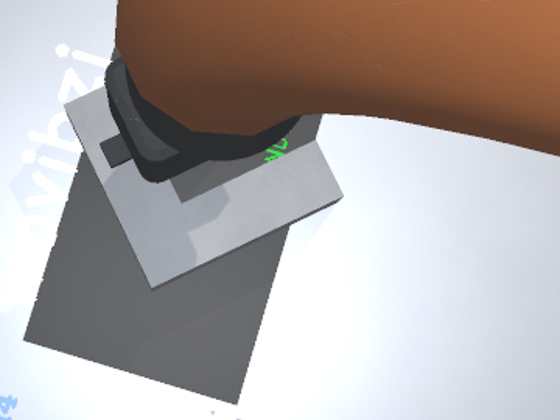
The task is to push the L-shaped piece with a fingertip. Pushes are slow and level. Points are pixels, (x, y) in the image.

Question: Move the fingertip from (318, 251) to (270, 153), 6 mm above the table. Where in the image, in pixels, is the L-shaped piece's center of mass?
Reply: (188, 193)

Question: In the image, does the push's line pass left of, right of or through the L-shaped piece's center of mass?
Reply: Right of it

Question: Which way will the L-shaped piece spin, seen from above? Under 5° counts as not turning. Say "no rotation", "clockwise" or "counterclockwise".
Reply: counterclockwise
